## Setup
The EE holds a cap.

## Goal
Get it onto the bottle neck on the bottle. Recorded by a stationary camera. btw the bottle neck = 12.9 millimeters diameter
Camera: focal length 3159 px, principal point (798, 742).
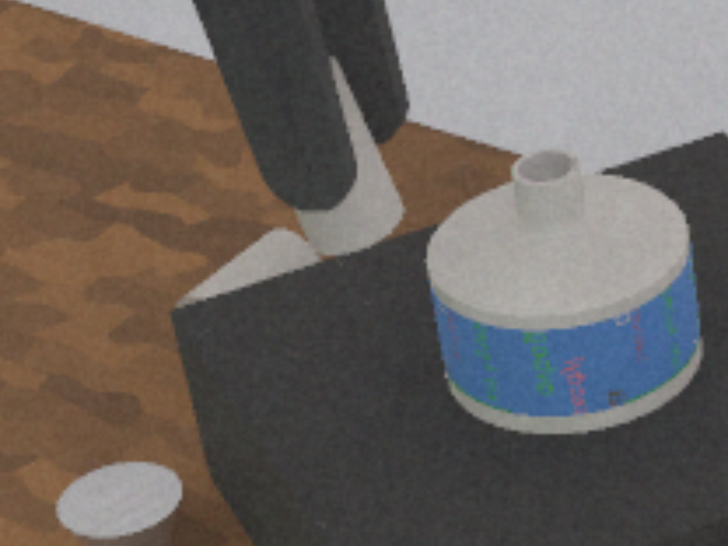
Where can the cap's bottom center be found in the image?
(357, 226)
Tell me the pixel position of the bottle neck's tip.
(545, 166)
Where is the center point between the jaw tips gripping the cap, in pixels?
(347, 172)
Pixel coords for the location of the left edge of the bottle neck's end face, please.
(511, 172)
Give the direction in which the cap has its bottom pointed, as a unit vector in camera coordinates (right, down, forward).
[0.30, 0.72, 0.63]
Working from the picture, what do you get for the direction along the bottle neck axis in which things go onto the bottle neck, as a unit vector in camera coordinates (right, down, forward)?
[0.08, 0.76, 0.65]
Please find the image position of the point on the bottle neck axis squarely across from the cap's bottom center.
(543, 152)
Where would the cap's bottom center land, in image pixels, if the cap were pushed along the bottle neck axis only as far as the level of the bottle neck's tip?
(360, 240)
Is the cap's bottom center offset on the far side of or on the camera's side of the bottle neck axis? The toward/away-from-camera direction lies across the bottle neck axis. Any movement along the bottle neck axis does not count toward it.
Camera's side
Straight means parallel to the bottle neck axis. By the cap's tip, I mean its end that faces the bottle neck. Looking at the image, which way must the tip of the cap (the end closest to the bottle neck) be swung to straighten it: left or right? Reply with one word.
left
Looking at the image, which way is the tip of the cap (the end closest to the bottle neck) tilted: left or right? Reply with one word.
right
